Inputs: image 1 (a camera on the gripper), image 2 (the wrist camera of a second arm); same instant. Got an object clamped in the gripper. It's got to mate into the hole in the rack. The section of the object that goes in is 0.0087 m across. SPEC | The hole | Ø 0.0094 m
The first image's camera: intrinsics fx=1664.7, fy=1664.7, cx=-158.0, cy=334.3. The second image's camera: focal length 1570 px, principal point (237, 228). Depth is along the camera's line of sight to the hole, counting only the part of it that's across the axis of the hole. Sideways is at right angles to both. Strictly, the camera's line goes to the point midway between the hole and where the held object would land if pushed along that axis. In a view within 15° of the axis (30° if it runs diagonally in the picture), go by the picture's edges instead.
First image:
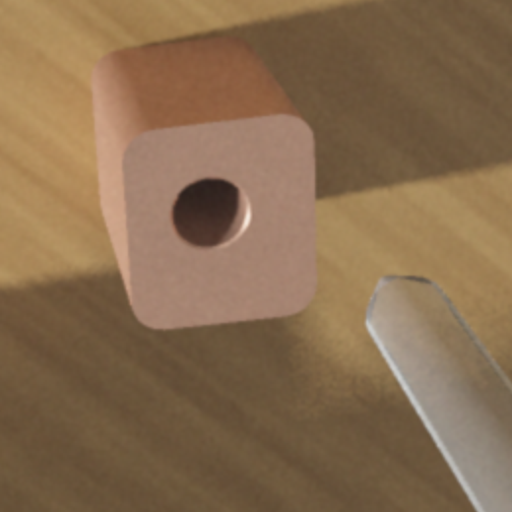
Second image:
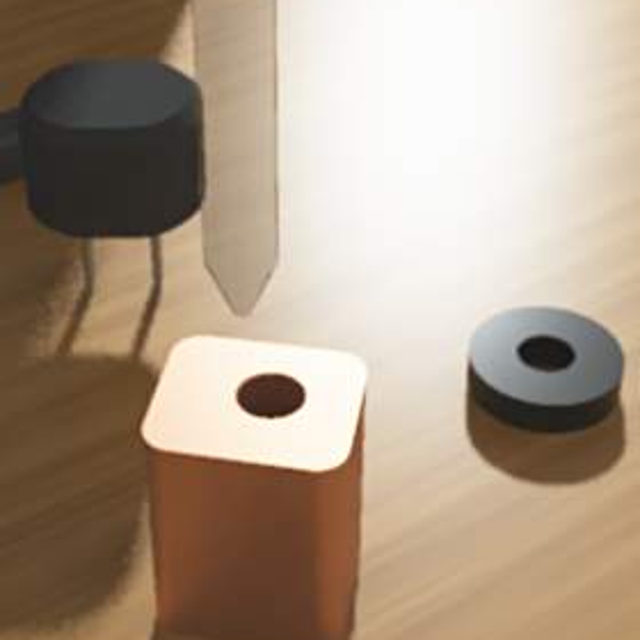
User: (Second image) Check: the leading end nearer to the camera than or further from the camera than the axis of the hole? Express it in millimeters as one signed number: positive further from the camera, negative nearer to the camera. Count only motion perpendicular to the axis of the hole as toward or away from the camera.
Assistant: -15
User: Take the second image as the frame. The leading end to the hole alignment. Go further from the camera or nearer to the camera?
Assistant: further
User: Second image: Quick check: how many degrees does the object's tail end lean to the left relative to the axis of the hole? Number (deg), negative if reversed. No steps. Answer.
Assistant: 0
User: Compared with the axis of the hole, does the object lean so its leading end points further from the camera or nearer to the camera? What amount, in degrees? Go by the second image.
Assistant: 0°
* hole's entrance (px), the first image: (210, 213)
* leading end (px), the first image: (387, 283)
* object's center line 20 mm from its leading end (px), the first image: (441, 363)
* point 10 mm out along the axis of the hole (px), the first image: (224, 243)
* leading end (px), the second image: (242, 311)
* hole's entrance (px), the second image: (271, 395)
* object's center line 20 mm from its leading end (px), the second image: (238, 169)
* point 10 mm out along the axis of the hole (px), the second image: (270, 337)
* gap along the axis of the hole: 26 mm
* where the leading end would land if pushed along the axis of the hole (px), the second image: (246, 472)
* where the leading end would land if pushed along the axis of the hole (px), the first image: (332, 200)
